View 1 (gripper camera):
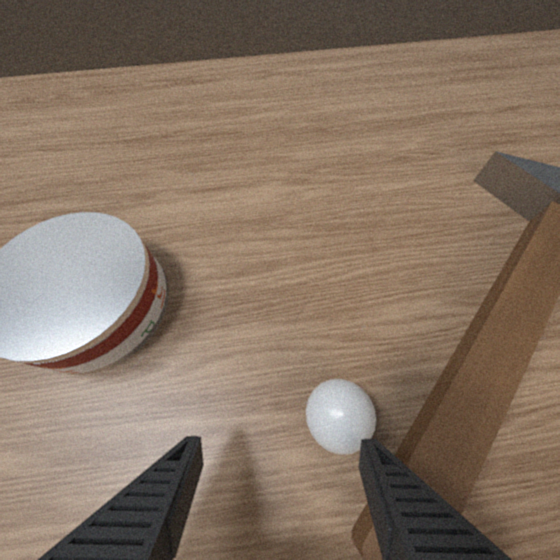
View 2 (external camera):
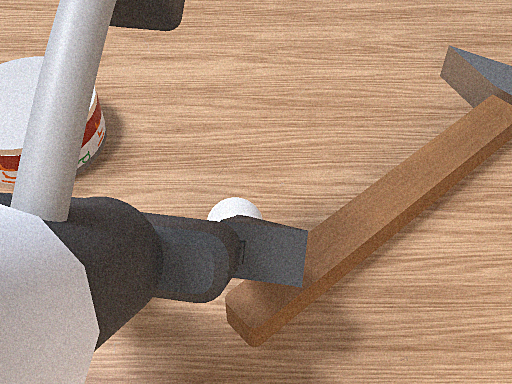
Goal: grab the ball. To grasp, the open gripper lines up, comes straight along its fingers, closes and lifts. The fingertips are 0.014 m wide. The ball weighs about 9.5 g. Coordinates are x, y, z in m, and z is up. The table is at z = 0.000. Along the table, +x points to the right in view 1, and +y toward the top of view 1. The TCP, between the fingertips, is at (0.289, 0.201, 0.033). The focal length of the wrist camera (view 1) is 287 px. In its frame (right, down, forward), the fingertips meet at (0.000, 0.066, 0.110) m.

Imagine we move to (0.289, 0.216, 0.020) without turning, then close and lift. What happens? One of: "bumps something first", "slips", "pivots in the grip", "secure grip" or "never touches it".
bumps something first
